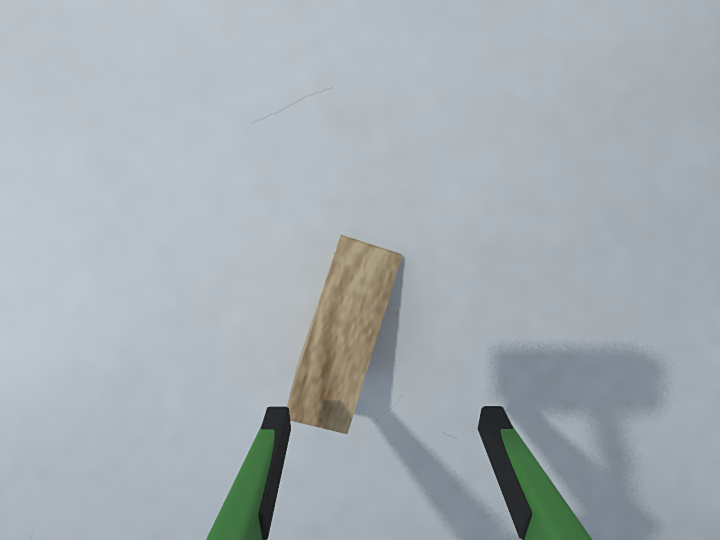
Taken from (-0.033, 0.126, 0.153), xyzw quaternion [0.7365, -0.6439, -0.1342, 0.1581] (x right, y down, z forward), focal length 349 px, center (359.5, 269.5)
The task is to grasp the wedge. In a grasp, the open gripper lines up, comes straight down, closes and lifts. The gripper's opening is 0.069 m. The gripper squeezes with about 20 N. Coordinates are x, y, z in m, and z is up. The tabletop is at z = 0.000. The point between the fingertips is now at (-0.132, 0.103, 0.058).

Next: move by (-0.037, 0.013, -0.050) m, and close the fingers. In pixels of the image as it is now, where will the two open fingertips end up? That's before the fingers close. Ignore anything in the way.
(278, 391) and (406, 391)

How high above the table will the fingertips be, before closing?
0.008 m

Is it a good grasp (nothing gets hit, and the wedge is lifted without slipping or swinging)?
No.

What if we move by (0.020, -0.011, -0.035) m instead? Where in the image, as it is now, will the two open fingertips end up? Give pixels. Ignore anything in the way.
(331, 322) and (489, 322)

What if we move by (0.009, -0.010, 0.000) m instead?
(319, 401) and (513, 401)

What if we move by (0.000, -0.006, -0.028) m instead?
(315, 369) and (472, 369)

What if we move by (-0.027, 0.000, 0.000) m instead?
(286, 468) and (460, 467)

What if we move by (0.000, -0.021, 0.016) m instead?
(347, 463) and (557, 462)

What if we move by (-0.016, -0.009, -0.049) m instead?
(323, 367) and (457, 367)
